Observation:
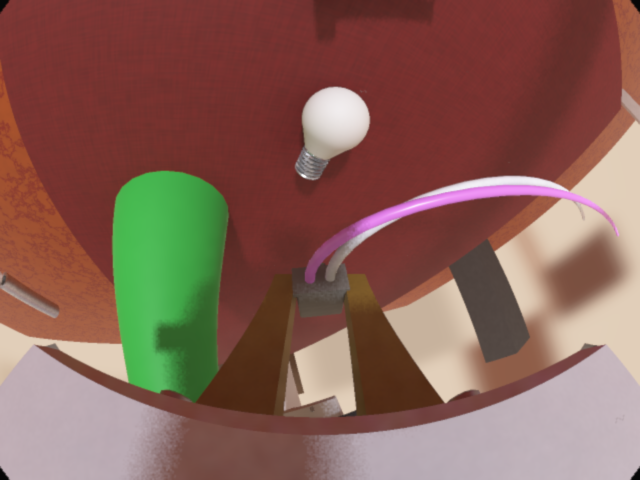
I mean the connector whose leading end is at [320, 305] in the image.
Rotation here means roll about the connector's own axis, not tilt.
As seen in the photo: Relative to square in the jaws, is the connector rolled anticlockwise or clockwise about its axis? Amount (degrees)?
Anticlockwise, 6°

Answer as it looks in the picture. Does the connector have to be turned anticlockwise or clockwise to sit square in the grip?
Clockwise
